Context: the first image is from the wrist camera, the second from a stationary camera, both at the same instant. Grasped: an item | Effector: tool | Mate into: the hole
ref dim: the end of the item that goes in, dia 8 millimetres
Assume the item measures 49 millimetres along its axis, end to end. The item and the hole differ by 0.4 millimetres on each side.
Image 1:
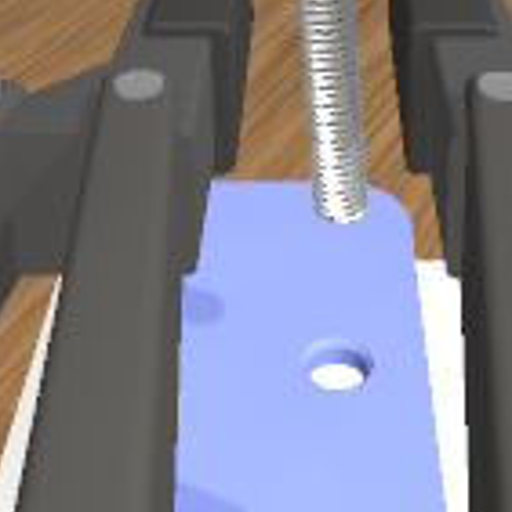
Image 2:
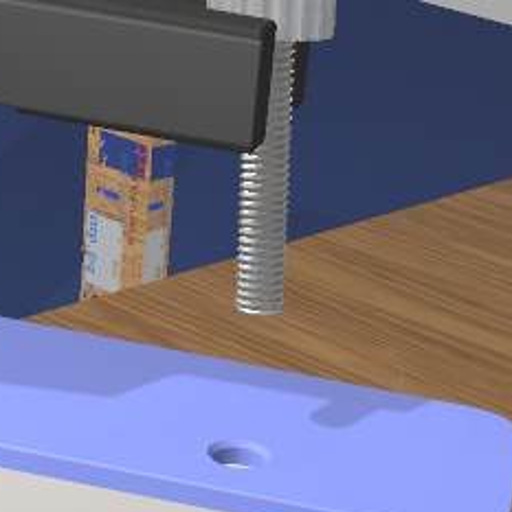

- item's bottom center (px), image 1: (340, 206)
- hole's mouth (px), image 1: (336, 362)
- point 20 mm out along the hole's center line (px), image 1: (337, 249)
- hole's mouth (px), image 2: (239, 453)
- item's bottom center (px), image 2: (259, 309)
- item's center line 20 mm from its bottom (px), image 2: (264, 186)
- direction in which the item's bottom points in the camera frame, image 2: [-0.07, 0.91, 0.41]
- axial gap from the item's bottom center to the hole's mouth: 26.6 mm
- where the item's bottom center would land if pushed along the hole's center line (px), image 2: (243, 456)
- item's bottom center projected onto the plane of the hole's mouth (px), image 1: (340, 358)
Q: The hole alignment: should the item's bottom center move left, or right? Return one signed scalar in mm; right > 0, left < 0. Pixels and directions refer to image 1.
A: -0.5
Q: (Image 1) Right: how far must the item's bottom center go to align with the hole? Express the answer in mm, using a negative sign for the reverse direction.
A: -0.5
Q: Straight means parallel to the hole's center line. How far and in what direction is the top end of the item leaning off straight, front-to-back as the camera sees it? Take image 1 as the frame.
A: 4.6° toward the camera
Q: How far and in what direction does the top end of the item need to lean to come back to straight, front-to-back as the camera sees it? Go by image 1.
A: 4.6° away from the camera
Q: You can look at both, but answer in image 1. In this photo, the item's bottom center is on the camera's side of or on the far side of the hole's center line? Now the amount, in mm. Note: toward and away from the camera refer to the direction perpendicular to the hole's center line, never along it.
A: 0.9 mm to the far side
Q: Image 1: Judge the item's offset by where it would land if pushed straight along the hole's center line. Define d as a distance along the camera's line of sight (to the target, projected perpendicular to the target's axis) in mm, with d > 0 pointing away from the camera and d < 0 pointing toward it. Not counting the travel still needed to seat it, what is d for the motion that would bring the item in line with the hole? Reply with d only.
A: -0.9
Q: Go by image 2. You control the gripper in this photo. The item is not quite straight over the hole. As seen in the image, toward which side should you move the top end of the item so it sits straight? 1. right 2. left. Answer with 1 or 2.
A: 1
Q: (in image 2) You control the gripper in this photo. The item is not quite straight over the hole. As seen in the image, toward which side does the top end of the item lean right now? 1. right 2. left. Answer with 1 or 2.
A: 2
